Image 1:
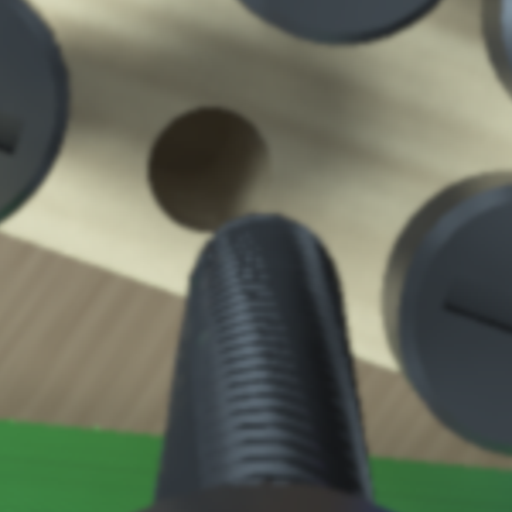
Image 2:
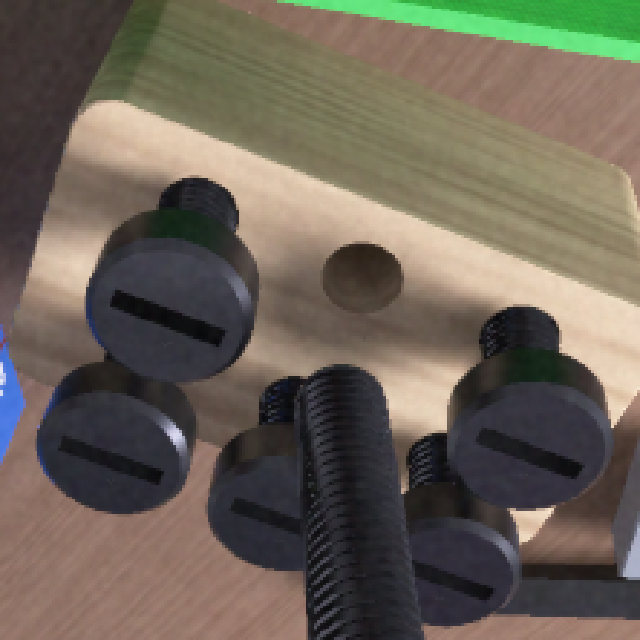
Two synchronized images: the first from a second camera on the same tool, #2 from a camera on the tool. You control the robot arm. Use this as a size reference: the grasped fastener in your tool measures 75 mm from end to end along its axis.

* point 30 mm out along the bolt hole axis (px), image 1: [237, 217]
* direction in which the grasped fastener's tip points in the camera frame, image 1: [0.00, -0.03, 1.00]
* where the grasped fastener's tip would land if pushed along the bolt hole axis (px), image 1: [223, 210]

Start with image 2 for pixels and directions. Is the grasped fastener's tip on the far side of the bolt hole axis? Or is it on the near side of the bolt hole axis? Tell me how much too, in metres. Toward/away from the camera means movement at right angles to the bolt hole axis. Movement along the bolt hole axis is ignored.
near side, 0.004 m
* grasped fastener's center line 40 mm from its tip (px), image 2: [361, 599]
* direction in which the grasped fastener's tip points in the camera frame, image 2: [0.01, -0.58, 0.82]
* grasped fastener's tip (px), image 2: [340, 402]
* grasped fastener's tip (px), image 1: [264, 287]
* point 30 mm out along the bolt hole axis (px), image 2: [352, 391]
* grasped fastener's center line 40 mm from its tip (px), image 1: [264, 501]
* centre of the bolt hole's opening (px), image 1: [209, 170]

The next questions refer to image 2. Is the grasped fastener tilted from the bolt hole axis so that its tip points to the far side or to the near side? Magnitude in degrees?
far side, 5°
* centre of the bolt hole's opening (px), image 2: [362, 278]

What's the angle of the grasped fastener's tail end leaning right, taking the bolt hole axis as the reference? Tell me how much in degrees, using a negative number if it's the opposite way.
6

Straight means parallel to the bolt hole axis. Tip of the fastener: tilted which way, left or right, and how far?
6° to the left
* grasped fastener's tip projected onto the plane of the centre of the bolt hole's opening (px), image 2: [354, 255]

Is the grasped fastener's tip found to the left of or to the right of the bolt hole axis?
left

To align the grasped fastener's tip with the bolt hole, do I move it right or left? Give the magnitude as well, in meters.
right, 0.001 m

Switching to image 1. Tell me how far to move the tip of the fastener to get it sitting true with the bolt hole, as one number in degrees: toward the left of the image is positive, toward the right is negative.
6°

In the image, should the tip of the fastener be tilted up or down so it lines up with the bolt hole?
down

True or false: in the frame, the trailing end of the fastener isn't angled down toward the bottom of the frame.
False
